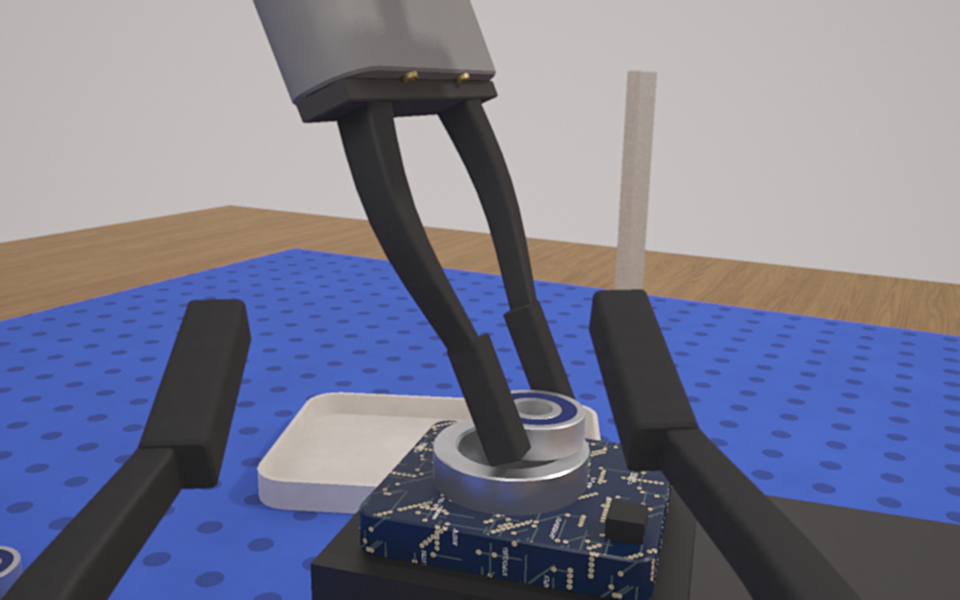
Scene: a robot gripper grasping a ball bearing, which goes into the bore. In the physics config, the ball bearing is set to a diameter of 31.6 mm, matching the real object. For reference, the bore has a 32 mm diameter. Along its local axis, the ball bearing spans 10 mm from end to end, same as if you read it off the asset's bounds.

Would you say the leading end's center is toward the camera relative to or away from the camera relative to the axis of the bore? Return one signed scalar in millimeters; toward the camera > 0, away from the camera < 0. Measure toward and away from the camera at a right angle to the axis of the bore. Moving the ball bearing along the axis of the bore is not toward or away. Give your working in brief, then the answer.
Leading end at (531, 438), bore at (511, 444)
Gap along the axis ≈ 0.4 mm
Pushed straight in, it lands at (531, 439)
Its miss has a component of 5.5 px away from the camera
Scale that way ≈ 1.36 px/mm
Offset = 5.5 / 1.36 = 4.0 mm
Answer: -4.0
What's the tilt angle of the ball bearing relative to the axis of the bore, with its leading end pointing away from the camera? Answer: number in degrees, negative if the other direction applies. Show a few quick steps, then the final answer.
Leading end at (531, 438)
10 mm back along its center line: (533, 407)
If it were straight, that would be at (532, 407)
The difference has a component of 0.1 px away from the camera
At about 1.24 px/mm, that's 0.1 / 1.24 = 0.1 mm
Its upper end leans asin(0.1 / 10) = 1° that way, so its leading end points toward the camera
Answer: -1
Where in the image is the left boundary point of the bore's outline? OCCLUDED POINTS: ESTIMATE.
(458, 441)
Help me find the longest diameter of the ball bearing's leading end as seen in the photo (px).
103
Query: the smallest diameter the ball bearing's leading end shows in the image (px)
42
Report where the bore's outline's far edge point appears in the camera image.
(512, 423)
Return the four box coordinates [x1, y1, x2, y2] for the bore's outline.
[458, 423, 564, 467]
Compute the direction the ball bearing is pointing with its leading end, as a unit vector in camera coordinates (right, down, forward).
[-0.03, 0.97, 0.25]
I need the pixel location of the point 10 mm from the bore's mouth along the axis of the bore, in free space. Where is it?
(512, 413)
